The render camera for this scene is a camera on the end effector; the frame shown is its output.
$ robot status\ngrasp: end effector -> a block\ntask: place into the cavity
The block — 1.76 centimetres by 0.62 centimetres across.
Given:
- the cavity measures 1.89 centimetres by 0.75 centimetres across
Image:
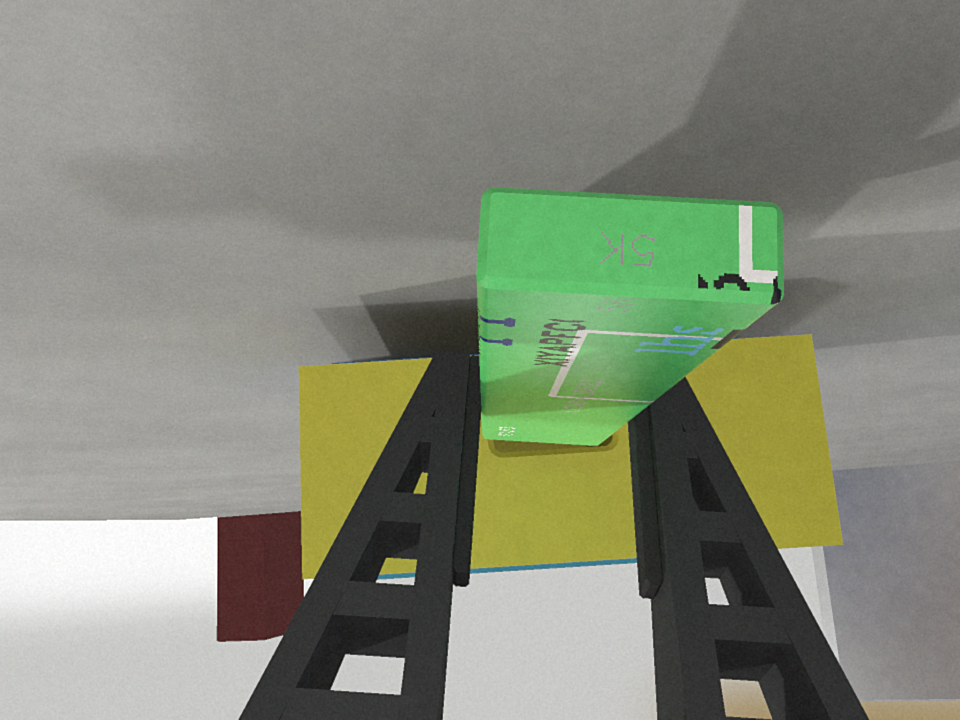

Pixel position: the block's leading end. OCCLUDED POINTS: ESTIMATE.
[542, 422]

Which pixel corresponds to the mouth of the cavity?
[552, 425]

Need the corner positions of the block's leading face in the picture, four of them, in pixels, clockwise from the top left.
[487, 401], [597, 408], [596, 442], [485, 435]

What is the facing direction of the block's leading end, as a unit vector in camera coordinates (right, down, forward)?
[0.01, 0.21, 0.98]

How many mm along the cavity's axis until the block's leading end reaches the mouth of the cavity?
Hard to tell when looking along the axis: roughly 2 to 16 mm. A look from the side would settle it.

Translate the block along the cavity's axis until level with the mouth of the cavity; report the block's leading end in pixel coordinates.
[539, 428]

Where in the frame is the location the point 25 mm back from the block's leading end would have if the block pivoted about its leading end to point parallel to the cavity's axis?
[555, 394]

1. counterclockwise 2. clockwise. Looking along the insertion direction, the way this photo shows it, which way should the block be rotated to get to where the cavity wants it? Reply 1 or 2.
1

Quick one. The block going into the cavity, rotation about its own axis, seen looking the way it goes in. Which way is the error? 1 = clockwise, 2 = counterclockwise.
1

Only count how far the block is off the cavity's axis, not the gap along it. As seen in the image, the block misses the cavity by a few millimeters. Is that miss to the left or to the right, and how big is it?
To the left, 2.1 mm

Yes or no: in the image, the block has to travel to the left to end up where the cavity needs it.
No

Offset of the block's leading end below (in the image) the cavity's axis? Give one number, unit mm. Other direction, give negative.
0.5
